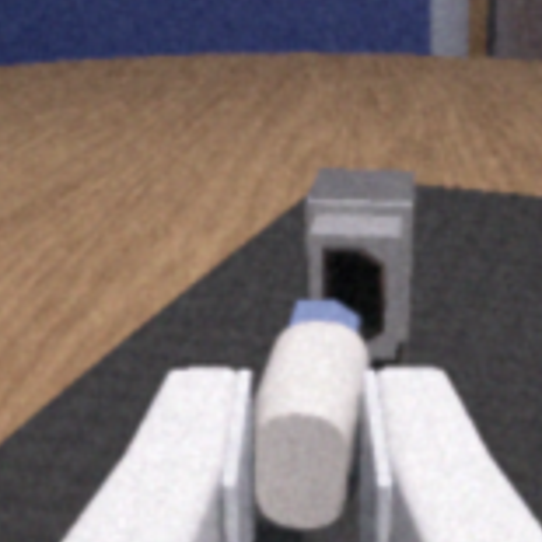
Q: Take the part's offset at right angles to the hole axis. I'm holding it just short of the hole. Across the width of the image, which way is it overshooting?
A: To the left.

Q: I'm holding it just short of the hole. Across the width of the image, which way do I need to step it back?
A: To the right.

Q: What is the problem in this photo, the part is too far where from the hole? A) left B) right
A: A
